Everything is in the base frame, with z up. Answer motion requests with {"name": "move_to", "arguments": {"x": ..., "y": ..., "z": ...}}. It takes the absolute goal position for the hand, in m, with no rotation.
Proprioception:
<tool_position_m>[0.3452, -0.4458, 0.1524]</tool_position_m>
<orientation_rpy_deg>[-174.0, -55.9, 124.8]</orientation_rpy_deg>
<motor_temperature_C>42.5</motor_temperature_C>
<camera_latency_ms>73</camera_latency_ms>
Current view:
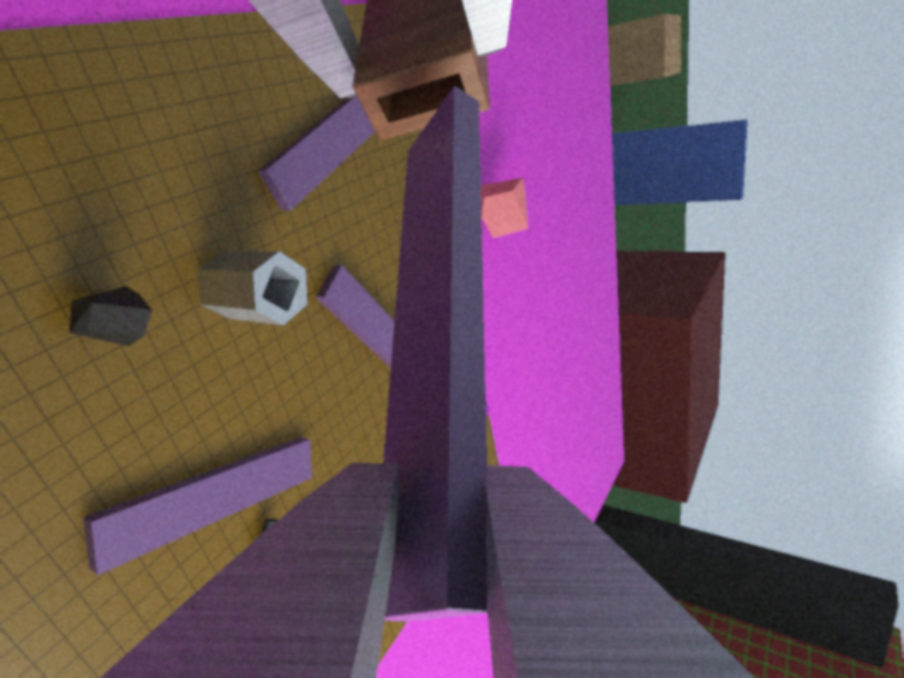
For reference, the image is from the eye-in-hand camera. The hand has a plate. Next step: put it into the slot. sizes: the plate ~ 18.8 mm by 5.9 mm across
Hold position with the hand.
{"name": "move_to", "arguments": {"x": 0.3452, "y": -0.4458, "z": 0.1524}}
